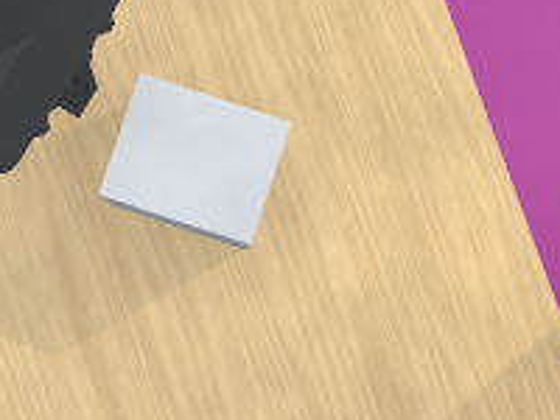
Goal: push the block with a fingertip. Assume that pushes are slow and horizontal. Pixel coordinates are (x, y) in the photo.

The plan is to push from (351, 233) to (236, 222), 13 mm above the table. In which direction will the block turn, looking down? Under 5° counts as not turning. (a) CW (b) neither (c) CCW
a
